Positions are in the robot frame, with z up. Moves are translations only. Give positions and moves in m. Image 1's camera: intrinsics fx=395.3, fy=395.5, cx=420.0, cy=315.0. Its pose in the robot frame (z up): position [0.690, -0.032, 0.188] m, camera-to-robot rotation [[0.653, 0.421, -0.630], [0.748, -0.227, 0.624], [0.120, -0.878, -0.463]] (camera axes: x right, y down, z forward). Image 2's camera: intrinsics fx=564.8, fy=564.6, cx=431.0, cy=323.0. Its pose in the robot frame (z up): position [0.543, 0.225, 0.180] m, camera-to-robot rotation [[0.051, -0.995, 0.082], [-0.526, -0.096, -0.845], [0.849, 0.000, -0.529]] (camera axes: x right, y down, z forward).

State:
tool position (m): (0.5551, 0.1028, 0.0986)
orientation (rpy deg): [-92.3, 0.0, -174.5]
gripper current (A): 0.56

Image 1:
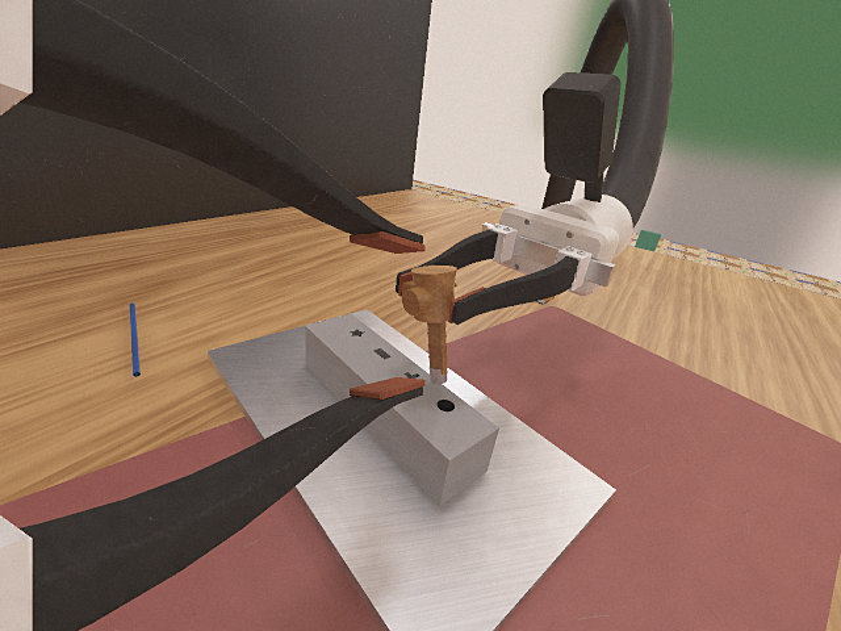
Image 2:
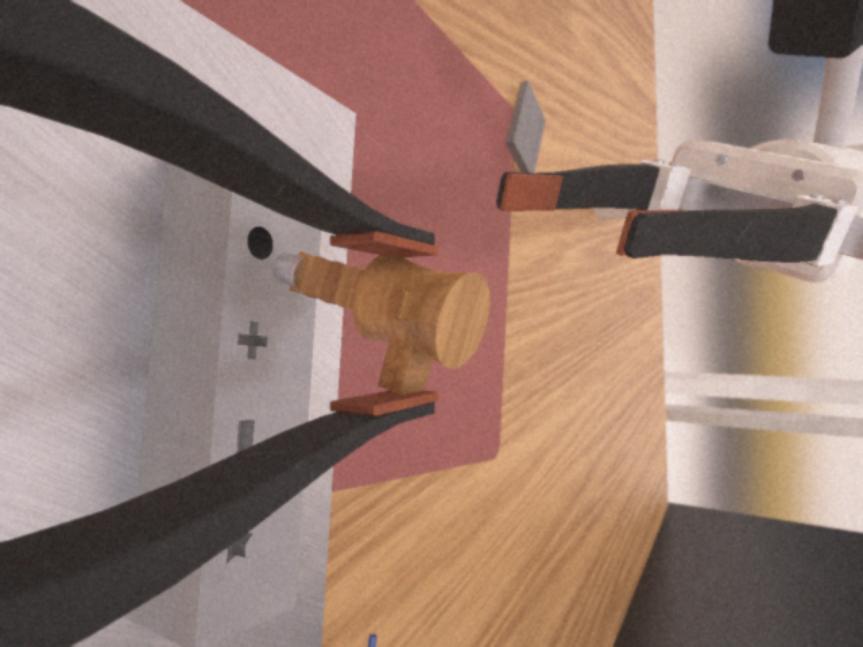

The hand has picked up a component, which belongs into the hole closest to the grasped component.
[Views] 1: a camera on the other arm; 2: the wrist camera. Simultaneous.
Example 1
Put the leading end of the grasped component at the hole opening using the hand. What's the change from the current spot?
(0.0086, -0.0003, -0.0119)
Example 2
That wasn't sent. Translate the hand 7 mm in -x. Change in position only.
(-0.0070, 0.0000, 0.0000)
